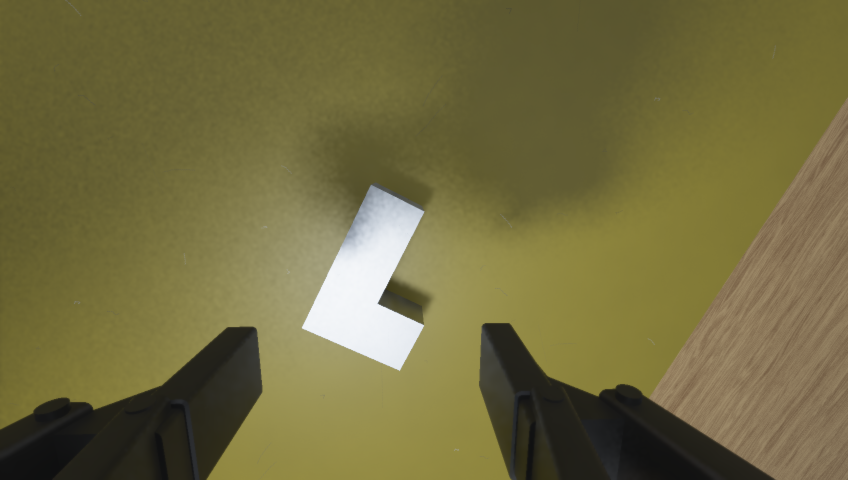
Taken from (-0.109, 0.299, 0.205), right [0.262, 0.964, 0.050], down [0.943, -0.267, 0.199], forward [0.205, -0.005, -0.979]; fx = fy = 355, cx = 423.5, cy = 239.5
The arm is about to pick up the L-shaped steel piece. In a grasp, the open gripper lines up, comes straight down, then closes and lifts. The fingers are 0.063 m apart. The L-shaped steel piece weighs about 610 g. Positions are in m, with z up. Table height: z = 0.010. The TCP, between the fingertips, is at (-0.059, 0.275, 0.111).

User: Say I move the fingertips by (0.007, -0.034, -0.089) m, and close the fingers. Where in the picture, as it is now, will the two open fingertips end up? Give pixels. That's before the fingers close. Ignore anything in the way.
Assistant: (271, 299) and (389, 298)

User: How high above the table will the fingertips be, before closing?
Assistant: 0.012 m

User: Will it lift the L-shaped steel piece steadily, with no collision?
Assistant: No
